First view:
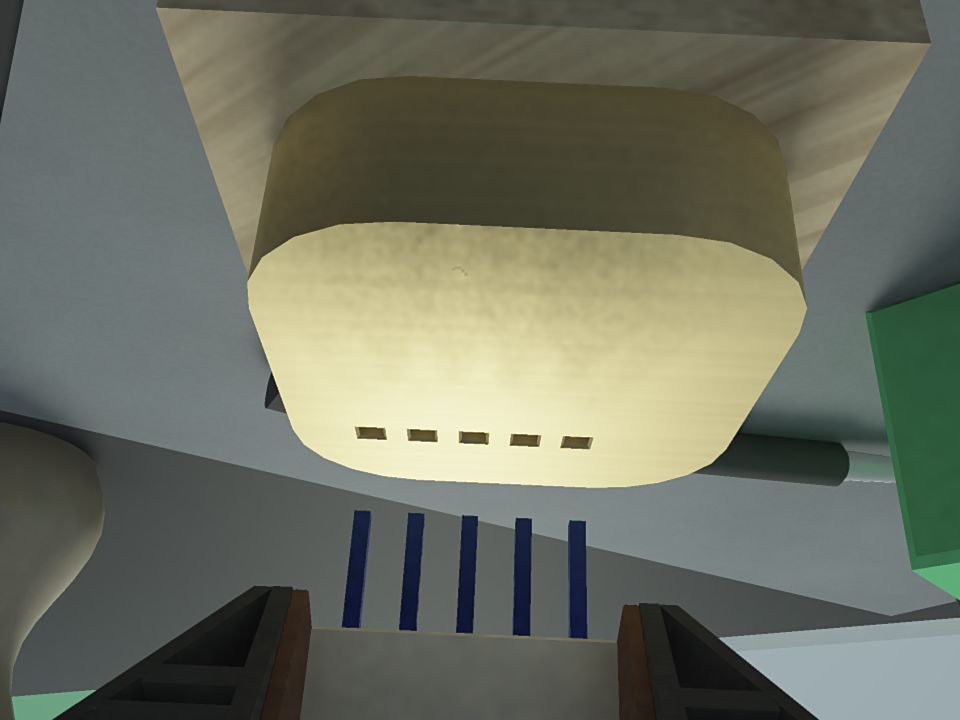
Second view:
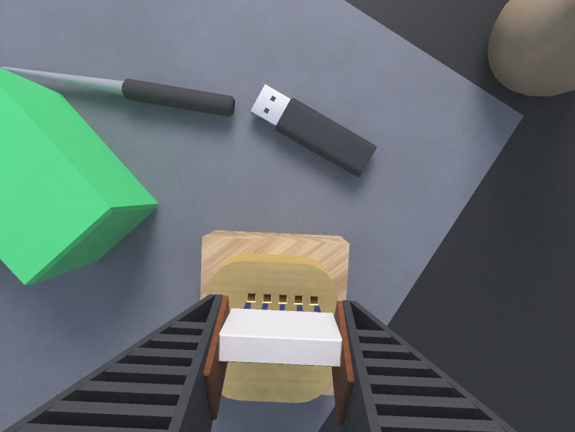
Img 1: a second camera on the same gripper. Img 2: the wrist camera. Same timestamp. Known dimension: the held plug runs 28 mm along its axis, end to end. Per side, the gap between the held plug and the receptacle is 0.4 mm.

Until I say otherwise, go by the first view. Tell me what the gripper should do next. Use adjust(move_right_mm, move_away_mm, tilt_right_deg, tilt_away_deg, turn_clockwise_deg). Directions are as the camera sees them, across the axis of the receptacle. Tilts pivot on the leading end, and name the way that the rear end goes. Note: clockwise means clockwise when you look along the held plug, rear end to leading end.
adjust(0.0, -0.4, 0, 0, 0)
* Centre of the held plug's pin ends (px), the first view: (470, 518)
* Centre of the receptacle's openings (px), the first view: (473, 438)
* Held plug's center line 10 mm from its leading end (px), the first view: (464, 624)
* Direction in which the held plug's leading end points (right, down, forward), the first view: [0.04, -0.88, 0.48]
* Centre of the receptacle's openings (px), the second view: (282, 299)
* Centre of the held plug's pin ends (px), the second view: (282, 306)
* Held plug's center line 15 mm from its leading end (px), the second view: (281, 327)
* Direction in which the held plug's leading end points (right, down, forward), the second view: [0.00, -0.07, 1.00]
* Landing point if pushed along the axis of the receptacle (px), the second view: (282, 297)
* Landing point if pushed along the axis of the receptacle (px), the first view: (473, 439)
